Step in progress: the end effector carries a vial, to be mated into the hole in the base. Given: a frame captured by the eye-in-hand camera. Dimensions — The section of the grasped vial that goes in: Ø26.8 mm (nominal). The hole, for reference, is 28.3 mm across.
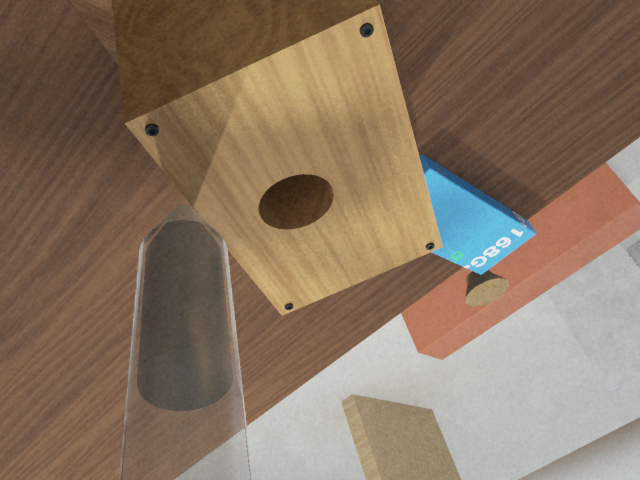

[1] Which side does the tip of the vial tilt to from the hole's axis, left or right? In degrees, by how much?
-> right, 3°
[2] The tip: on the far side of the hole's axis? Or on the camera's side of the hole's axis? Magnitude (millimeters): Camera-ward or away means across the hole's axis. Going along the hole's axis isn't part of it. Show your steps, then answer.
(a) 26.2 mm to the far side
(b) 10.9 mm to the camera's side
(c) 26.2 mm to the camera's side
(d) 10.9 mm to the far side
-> Tip at x=183, y=212, hole at x=296, y=203
Gap along the axis ≈ 1.0 mm
Pushed straight in, it lands at x=183, y=210
Its miss has a component of 21.0 px towards the camera
Scale that way ≈ 1.93 px/mm
Offset = 21.0 / 1.93 = 10.9 mm
So: b
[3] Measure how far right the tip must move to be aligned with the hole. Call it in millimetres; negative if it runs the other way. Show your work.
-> Tip at x=183, y=212, hole at x=296, y=203
Gap along the axis ≈ 1.0 mm
Pushed straight in, it lands at x=183, y=210
Its miss has a component of 111.4 px left
Scale that way ≈ 2.85 px/mm
Offset = 111.4 / 2.85 = 39.1 mm
So: 39.1
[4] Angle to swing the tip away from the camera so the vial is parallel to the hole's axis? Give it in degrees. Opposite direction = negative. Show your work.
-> Tip at x=183, y=212
50 mm back along its center line: x=184, y=313
If it were straight, that would be at x=205, y=336
The difference has a component of 23.2 px towards the camera
At about 1.97 px/mm, that's 23.2 / 1.97 = 11.8 mm
Its tail end leans asin(11.8 / 50) = 14° that way, so its tip points away from the camera
So: -14
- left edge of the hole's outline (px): x=258, y=212
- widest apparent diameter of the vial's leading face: 20 px
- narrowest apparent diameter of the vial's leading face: 16 px
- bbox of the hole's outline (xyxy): [258, 174, 333, 229]
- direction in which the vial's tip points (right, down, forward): [-0.19, -0.59, 0.78]
